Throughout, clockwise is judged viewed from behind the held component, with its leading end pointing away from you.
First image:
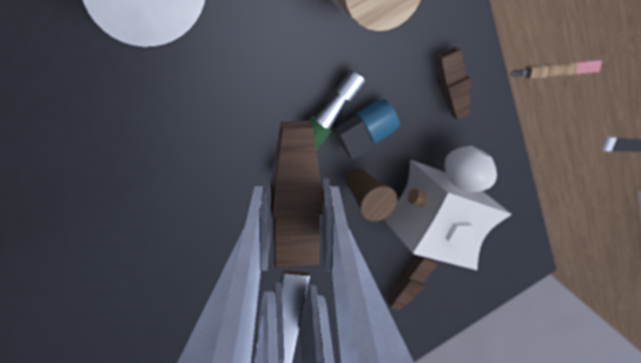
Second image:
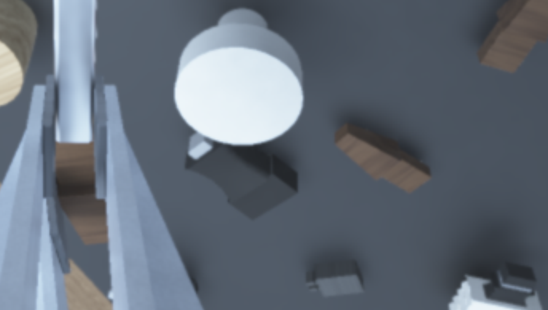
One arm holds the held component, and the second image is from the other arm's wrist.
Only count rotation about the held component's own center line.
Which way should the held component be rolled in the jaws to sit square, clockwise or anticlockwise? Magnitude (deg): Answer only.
7° clockwise
